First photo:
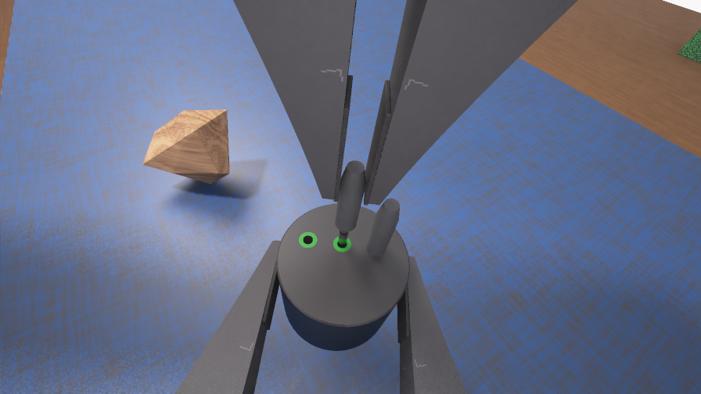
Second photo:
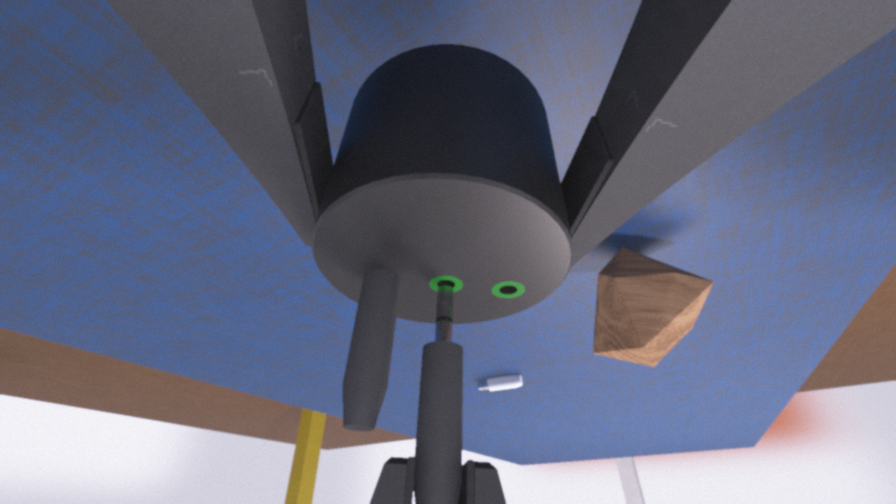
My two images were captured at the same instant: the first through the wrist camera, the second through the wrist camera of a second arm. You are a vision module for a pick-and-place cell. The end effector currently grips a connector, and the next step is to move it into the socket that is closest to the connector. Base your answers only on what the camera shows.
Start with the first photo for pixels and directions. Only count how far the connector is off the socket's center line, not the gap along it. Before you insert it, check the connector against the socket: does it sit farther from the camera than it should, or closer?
Farther
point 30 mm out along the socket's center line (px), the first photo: (350, 198)
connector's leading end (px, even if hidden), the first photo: (342, 241)
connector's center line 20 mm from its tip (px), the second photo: (441, 379)
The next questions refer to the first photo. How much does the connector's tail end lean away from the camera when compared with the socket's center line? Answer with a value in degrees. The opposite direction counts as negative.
0
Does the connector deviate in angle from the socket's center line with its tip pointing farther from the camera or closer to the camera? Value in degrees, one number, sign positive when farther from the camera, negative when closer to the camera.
0
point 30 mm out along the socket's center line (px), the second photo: (439, 435)
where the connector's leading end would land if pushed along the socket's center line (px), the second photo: (445, 286)
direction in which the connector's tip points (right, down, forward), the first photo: [-0.11, 0.61, 0.78]
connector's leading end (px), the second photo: (445, 287)
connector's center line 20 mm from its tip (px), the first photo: (347, 213)
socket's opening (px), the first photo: (342, 243)
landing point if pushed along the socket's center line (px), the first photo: (342, 241)
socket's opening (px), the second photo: (446, 284)
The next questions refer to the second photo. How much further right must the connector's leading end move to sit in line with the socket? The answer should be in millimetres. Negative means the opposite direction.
0.1
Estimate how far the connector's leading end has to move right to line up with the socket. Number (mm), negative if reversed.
0.1
